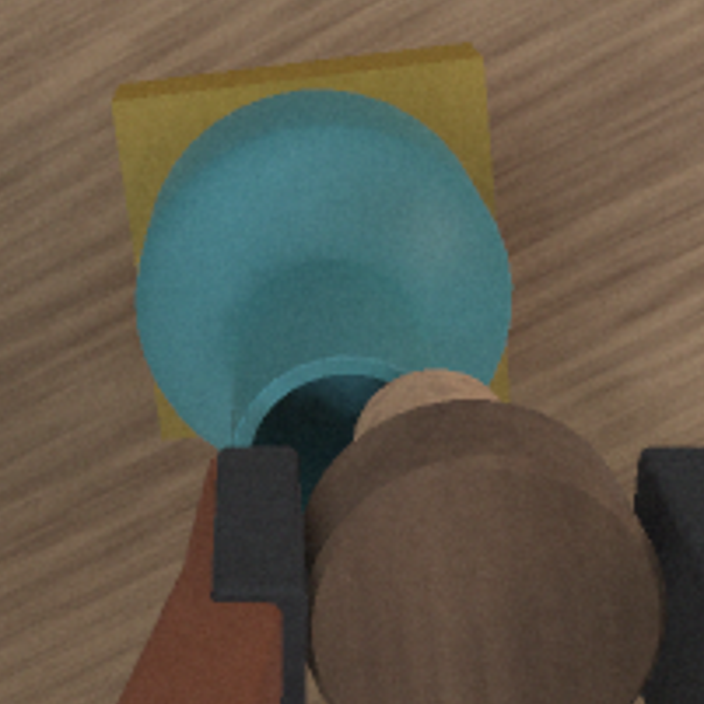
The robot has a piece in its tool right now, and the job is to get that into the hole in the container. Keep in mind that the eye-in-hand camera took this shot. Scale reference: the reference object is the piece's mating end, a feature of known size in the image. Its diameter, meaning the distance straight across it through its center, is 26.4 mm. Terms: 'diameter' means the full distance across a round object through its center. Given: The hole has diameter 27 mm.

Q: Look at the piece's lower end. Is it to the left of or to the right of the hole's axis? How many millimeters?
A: 12 mm right
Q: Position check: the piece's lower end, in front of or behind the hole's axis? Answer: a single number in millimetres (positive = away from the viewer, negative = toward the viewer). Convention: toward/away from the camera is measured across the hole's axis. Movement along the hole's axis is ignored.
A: -6
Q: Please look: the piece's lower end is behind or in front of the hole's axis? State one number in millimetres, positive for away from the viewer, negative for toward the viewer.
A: -6
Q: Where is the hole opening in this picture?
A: [346, 465]
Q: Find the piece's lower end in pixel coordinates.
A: [433, 443]
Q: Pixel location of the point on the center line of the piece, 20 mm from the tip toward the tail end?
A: [455, 521]
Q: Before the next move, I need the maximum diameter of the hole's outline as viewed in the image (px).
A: 196
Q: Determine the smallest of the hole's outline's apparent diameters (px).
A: 177
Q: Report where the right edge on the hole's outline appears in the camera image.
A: [443, 446]
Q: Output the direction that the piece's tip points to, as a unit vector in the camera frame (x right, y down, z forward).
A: [0.00, -0.26, 0.97]
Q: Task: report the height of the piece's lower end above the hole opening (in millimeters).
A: 10
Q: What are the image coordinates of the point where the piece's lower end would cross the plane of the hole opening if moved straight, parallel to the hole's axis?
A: [424, 410]
